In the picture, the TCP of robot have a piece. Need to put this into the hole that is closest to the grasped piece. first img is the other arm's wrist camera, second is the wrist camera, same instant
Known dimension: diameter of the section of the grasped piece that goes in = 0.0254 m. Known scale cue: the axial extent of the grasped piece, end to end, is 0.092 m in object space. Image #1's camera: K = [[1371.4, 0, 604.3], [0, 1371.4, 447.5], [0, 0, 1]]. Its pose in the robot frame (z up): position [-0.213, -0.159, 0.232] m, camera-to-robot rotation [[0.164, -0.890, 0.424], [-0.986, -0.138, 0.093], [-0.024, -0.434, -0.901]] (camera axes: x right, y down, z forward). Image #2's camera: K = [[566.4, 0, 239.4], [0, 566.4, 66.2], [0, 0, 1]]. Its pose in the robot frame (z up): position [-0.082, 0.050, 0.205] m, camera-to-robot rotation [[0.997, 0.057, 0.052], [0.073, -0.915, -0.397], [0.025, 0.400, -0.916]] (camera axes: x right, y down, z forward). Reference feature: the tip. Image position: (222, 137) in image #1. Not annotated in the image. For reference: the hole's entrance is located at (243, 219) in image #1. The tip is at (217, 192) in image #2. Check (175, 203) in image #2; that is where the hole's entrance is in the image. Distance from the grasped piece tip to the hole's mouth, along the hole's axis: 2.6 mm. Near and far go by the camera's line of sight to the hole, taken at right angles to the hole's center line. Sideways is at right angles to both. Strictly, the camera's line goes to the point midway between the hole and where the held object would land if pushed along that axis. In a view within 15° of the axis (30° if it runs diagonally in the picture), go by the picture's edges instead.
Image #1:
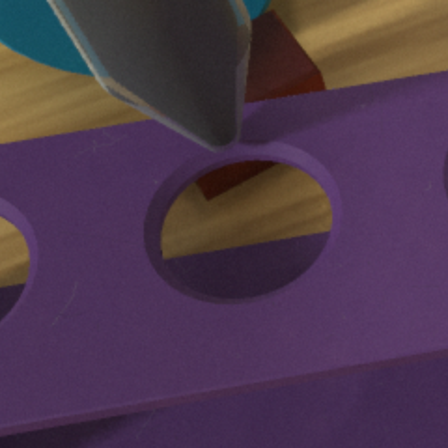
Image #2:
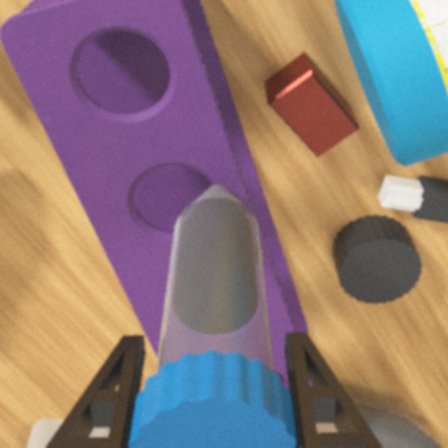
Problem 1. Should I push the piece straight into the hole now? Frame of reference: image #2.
Not yet. Tilt the piece's tail end 4.2 degrees further from the camera, pivoting on its tip. Move the piece 14.1 mm to the left and 7.3 mm further from the camera. Then guide it straight in.
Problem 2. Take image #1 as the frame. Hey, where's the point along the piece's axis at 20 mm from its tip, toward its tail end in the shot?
(178, 55)
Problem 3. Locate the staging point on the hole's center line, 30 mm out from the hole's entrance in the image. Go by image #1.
(189, 100)
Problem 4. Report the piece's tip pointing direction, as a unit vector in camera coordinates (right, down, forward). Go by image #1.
[0.10, 0.44, 0.89]
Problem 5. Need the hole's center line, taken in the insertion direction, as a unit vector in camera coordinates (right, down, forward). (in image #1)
[0.02, 0.43, 0.90]
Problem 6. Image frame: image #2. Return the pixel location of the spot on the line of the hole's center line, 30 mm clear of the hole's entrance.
(167, 266)
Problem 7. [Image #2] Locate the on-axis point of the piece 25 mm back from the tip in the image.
(216, 238)
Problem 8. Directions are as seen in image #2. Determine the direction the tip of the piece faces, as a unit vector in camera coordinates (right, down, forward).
[-0.03, -0.33, 0.94]
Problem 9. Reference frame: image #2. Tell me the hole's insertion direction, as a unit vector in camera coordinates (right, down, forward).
[-0.02, -0.40, 0.92]
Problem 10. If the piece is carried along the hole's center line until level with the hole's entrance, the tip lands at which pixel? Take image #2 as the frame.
(217, 188)
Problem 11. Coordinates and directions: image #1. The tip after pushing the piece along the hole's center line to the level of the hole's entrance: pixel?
(226, 146)
